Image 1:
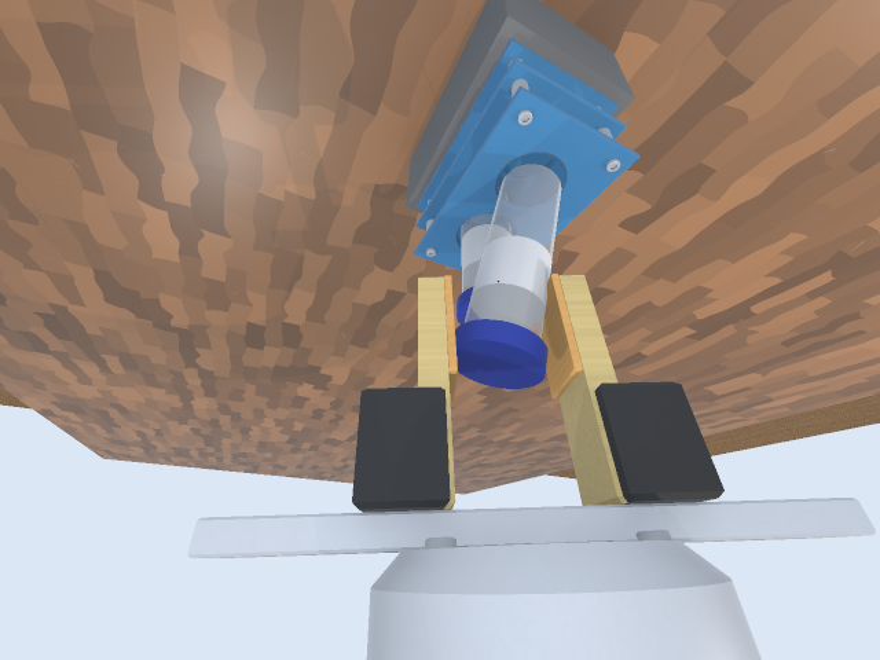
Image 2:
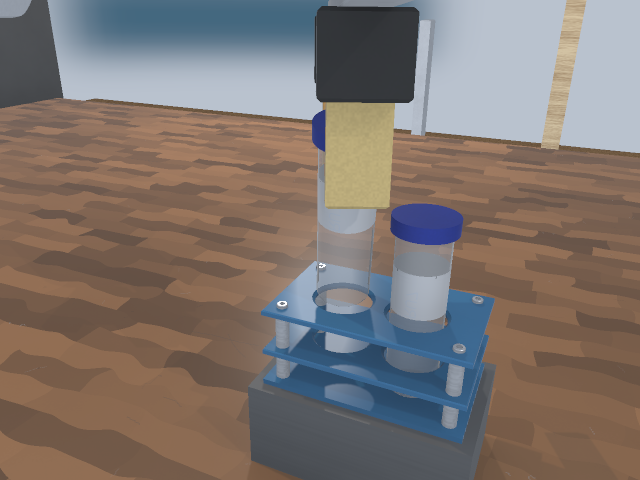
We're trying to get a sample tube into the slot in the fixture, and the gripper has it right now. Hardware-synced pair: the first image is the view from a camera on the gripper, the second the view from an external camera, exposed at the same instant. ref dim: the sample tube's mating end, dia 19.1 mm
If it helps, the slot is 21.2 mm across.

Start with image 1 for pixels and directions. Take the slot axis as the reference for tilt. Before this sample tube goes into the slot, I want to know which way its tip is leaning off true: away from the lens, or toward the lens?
Away from the lens

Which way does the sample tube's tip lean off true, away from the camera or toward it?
Away

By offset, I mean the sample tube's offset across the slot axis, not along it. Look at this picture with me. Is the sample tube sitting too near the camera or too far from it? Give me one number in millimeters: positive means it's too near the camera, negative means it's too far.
+0.6 mm

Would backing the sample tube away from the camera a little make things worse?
No

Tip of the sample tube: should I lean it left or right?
Left.
